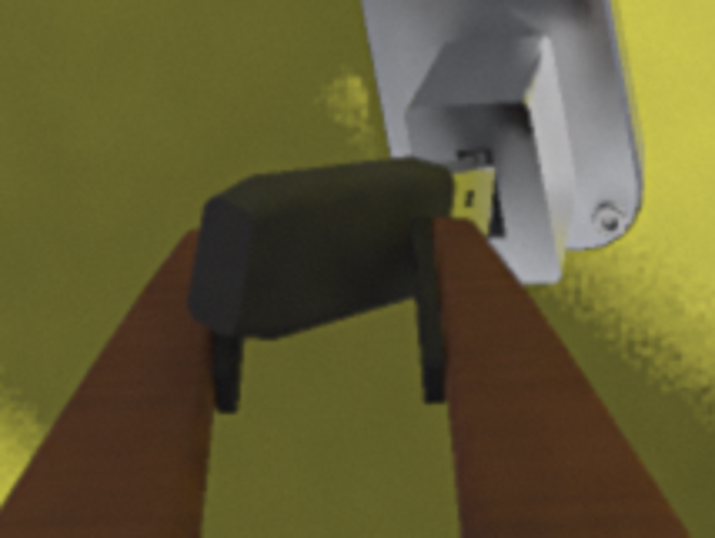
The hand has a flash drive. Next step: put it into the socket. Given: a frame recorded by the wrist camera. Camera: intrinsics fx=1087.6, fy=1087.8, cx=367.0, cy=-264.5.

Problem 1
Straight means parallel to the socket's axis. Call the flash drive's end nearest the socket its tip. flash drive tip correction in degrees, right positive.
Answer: -26
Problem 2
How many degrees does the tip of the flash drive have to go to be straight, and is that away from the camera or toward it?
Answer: 13°, toward the camera
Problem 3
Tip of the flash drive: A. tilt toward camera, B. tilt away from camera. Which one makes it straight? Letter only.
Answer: A
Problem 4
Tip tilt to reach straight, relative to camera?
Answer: 13° toward the camera.
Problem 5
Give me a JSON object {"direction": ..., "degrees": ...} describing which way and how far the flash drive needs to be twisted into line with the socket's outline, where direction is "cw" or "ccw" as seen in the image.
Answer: {"direction": "ccw", "degrees": 12}
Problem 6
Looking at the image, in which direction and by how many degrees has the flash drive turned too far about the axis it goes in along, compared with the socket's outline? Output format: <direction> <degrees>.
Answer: clockwise 12
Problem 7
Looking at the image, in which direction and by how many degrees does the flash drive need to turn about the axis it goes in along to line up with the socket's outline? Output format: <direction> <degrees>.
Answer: counterclockwise 12
